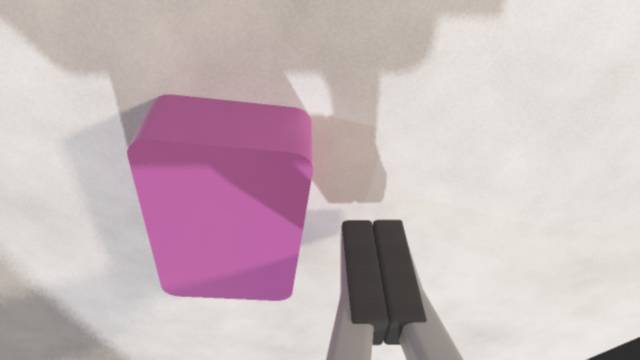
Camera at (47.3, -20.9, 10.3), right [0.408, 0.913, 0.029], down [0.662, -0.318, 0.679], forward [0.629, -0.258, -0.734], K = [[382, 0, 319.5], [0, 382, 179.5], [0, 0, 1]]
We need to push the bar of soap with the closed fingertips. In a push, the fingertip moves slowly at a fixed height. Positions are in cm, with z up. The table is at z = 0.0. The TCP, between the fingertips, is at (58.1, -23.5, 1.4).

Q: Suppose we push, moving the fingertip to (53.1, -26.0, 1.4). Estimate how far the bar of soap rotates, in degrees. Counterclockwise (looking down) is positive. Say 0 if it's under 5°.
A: 38

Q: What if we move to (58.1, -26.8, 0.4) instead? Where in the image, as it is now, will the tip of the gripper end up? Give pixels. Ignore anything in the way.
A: (289, 237)

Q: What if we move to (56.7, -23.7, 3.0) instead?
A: (355, 248)
